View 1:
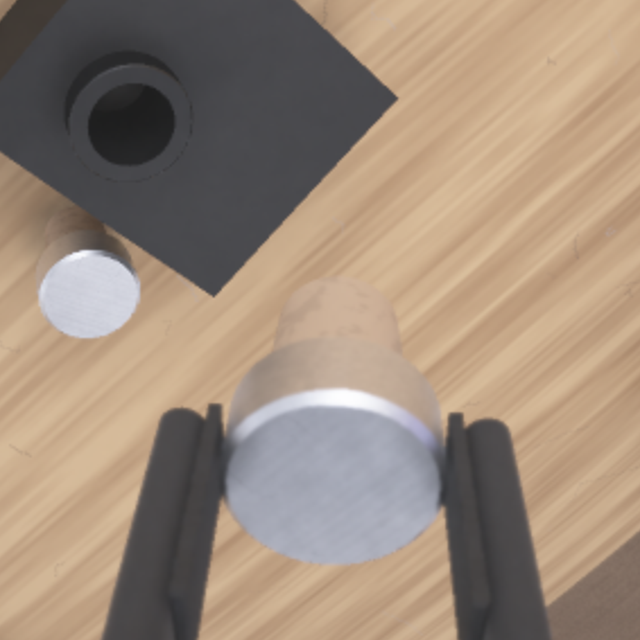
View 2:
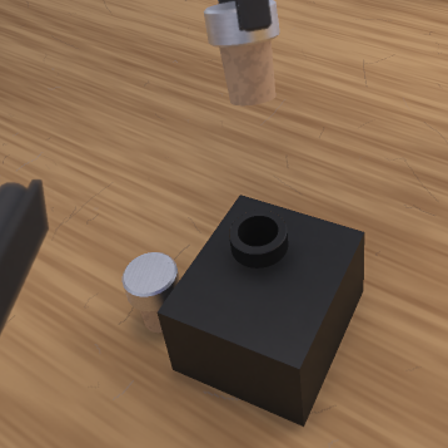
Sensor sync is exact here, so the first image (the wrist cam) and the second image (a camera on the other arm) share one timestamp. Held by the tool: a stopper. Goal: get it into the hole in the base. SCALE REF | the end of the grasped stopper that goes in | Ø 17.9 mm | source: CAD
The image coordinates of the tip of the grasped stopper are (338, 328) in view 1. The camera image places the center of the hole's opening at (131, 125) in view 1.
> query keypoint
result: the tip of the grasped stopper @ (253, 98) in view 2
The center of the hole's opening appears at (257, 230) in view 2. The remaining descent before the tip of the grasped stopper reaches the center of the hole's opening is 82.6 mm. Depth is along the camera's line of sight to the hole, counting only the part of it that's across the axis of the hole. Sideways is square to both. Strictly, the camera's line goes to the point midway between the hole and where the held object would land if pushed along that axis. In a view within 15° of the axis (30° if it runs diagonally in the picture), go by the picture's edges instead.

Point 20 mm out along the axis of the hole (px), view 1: (148, 163)
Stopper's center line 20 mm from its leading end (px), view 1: (335, 414)
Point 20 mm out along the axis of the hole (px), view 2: (254, 198)
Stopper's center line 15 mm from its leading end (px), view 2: (247, 57)
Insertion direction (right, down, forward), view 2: [0.06, 0.81, 0.58]
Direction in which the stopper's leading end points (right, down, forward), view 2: [0.13, 0.96, 0.24]
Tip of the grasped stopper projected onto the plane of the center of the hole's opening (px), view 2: (269, 254)
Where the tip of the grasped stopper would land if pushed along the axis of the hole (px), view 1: (201, 114)
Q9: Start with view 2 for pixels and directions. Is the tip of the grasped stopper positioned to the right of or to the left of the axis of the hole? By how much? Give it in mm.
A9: 4 mm right
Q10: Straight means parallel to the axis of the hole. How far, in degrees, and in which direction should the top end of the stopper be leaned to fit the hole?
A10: 2° to the right
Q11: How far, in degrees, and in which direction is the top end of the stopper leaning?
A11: 2° to the left
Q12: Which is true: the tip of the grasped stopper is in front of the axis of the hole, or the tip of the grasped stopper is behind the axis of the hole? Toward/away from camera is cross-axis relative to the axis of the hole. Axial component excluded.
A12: In front
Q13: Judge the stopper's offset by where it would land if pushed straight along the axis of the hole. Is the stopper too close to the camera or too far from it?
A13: Too close
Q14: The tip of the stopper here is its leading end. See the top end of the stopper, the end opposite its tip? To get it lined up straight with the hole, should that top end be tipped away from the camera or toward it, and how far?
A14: Toward the camera, 21 degrees.
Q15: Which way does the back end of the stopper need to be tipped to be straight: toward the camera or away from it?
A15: The back end needs to be tipped toward the camera.
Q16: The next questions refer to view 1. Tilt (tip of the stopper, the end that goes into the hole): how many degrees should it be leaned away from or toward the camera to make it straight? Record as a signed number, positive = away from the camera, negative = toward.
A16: -12°
